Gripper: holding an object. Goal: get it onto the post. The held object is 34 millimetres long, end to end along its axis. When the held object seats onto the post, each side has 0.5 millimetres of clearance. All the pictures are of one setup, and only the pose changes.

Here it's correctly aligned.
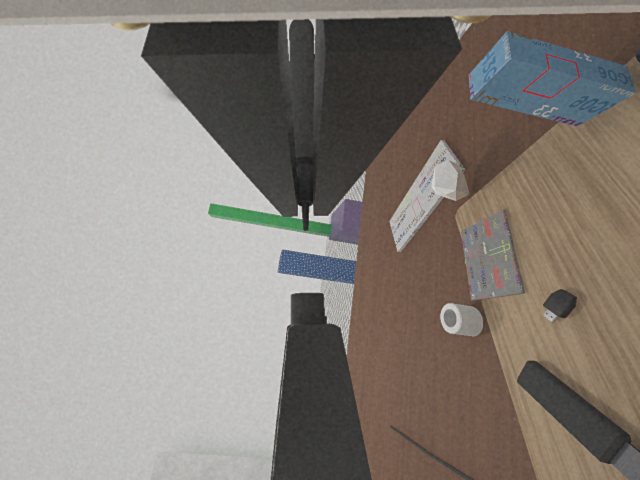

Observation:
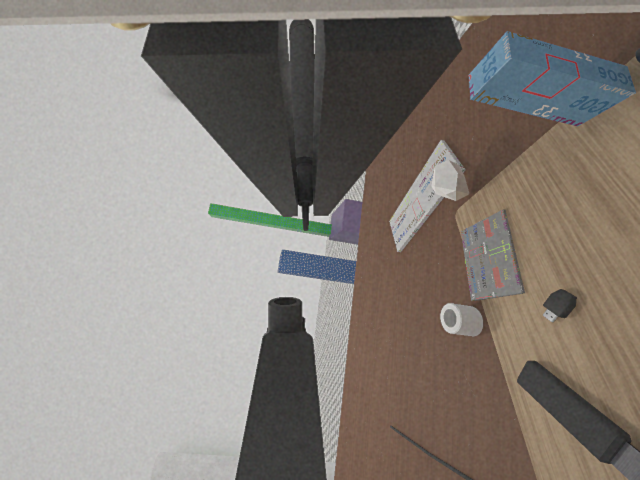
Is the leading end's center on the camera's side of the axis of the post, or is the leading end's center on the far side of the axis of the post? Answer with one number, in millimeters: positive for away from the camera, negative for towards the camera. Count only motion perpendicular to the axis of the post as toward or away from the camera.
0
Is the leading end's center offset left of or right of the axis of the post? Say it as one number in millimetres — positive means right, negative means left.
-7
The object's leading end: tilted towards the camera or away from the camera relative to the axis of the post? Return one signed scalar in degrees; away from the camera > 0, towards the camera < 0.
-21
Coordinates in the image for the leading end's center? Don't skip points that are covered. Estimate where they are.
(285, 301)

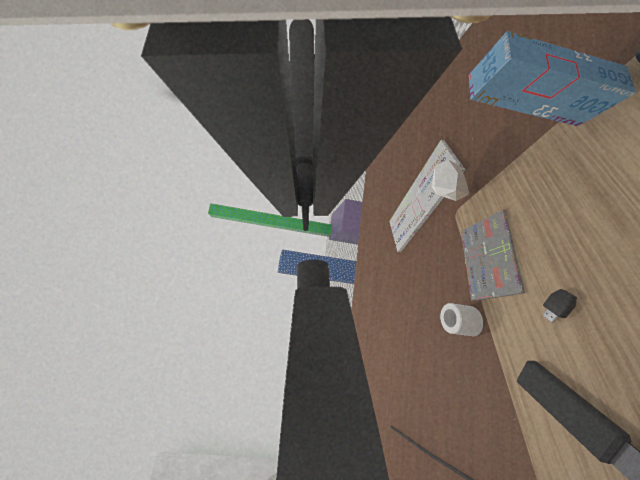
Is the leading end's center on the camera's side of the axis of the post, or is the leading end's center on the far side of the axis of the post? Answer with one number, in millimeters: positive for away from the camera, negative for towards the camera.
+1
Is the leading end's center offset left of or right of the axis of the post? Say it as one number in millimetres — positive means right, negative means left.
+2
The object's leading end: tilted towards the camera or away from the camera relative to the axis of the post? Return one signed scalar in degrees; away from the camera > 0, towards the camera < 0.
+8
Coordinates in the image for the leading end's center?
(312, 264)

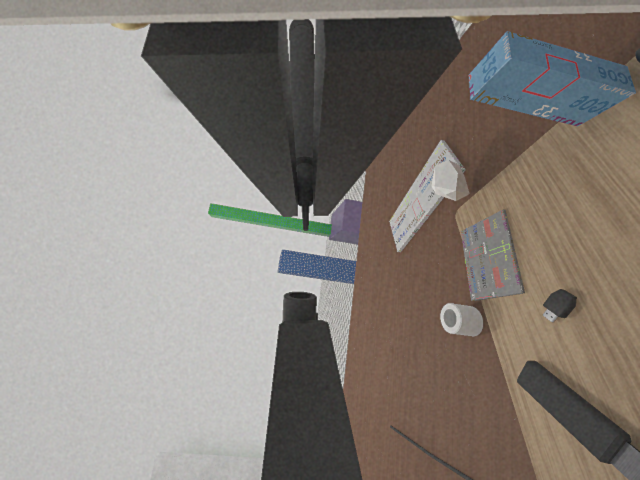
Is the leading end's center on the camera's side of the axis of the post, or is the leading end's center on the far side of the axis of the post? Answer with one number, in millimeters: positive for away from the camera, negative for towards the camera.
0
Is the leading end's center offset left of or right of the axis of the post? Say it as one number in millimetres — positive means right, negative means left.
-2
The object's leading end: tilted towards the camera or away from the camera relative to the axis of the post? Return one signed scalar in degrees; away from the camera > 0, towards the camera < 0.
-20
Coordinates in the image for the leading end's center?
(300, 295)

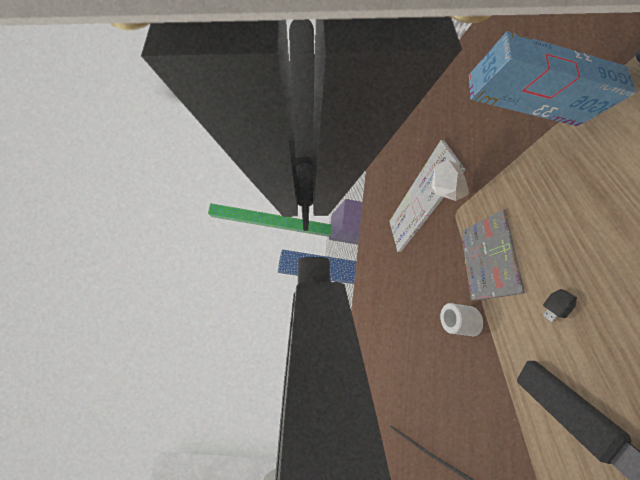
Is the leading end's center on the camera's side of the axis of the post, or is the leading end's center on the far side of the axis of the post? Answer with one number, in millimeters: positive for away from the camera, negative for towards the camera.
0
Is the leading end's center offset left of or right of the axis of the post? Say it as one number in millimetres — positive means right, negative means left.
+2
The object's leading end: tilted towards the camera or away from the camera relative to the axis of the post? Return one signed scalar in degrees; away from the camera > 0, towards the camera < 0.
-5
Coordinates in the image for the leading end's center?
(313, 259)

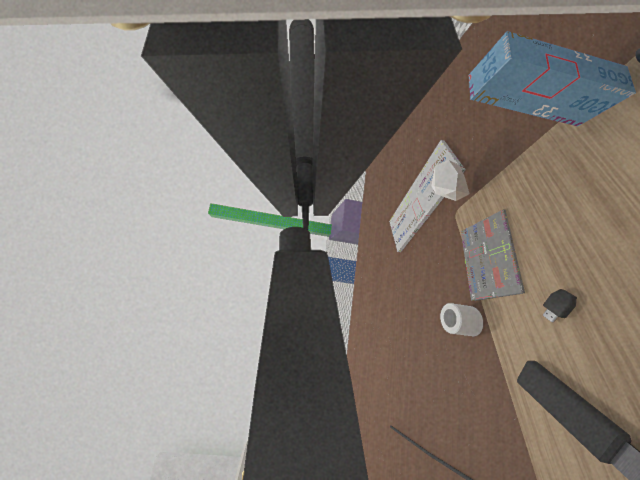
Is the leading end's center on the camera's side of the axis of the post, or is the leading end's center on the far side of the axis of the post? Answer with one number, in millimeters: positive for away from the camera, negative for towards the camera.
0
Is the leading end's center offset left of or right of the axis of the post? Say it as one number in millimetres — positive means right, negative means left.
-4
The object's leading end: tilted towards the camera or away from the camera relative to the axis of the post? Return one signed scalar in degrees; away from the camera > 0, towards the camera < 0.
+11
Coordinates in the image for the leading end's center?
(294, 234)

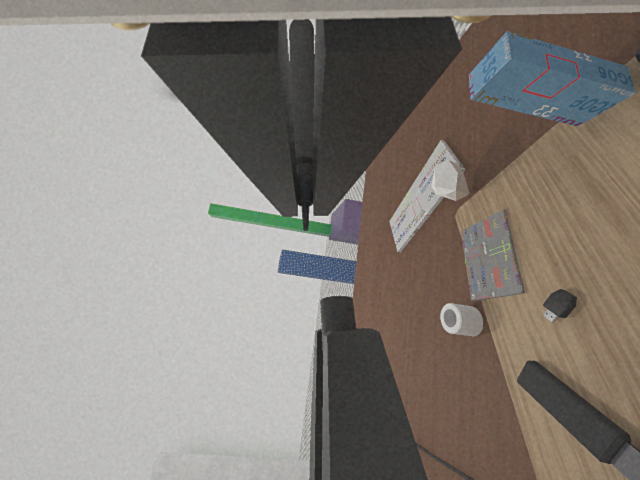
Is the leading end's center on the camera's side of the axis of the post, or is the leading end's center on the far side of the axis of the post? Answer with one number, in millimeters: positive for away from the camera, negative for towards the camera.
+3
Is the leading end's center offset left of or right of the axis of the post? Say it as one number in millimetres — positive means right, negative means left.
+10
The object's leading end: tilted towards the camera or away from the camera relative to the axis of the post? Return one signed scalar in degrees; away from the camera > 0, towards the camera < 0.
+8
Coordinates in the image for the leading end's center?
(336, 299)

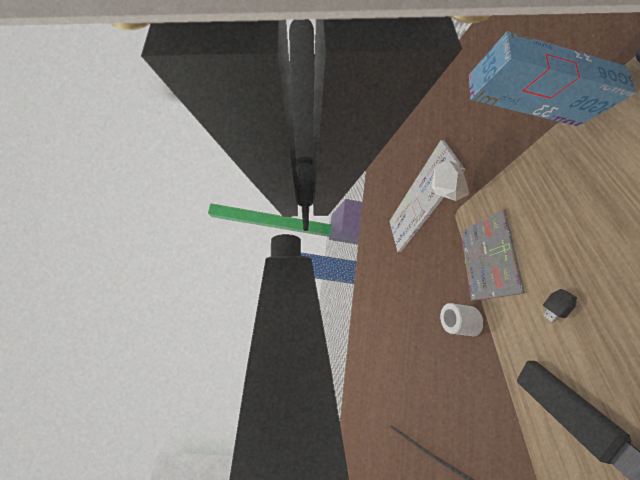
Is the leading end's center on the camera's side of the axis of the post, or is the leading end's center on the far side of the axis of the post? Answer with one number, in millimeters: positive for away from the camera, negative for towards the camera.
+4
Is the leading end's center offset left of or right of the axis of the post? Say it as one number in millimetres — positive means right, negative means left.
-7
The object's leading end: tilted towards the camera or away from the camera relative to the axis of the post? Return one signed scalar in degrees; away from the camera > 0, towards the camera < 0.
+1
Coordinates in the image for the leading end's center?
(285, 239)
